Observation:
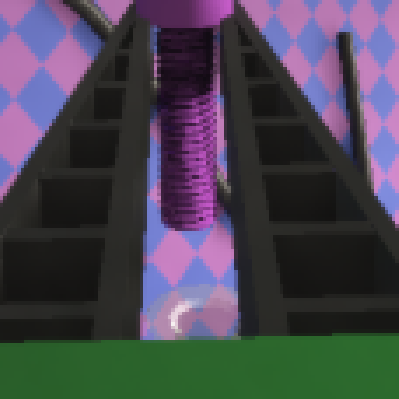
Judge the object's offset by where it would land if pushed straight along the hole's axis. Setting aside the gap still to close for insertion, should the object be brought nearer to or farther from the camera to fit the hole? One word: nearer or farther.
nearer
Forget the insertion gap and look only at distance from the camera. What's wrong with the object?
Too far from the camera.
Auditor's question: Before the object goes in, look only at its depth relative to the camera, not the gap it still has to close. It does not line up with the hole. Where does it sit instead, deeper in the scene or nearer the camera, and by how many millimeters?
Deeper in the scene, 13 mm
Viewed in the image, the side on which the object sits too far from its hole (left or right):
Left
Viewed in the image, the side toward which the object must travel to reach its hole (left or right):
Right
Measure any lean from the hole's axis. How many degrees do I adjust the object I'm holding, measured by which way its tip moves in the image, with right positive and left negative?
-3.4°
